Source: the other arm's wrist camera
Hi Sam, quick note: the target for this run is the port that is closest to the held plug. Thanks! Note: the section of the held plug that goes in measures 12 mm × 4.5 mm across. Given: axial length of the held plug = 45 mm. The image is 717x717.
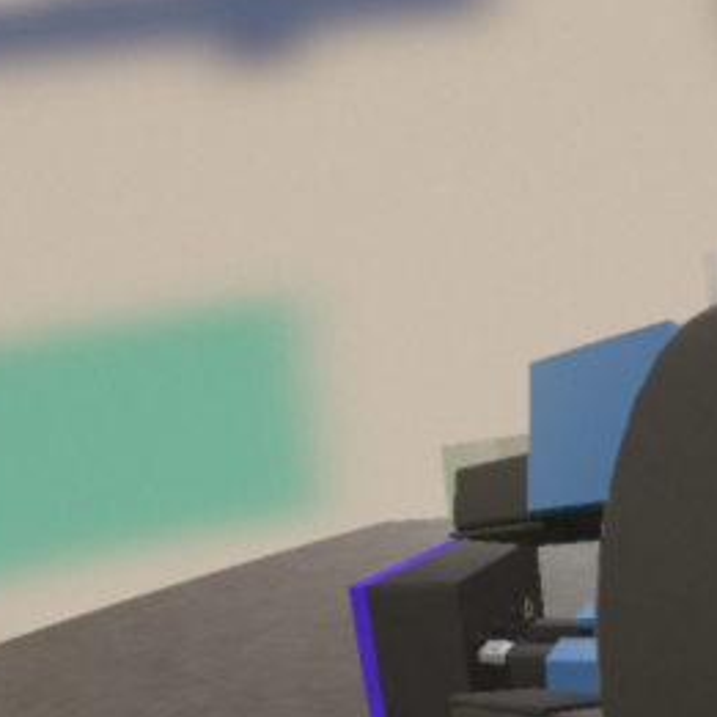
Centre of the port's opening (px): [481, 649]
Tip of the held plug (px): [484, 651]
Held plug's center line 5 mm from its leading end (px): [495, 652]
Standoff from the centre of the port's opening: 3.8 mm
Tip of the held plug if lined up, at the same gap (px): [489, 649]
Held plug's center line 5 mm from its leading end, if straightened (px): [495, 651]
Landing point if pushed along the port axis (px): [475, 651]
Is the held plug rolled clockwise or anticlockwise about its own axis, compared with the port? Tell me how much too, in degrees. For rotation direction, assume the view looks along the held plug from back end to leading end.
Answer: Hard to tell from this view: somewhere between 16.0° clockwise and 28.0° anticlockwise. I'd look again from closer, or from another side.
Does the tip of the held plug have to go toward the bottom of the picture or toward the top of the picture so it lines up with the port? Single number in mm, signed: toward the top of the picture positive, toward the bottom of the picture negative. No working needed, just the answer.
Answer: 0.9
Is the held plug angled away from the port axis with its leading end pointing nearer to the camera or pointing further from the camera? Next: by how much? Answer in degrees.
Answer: 2.2° nearer
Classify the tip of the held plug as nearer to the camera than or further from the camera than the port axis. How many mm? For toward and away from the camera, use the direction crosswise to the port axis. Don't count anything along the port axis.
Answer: Hard to tell from this view: probably between 14.0 mm nearer and 2.0 mm nearer. A closer look or another angle would help.
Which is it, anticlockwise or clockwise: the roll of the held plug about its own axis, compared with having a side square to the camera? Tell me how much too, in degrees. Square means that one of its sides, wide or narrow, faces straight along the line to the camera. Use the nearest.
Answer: Unclear from this view: somewhere between 14.0° clockwise and 29.0° anticlockwise. I'd look again from closer, or from another side.
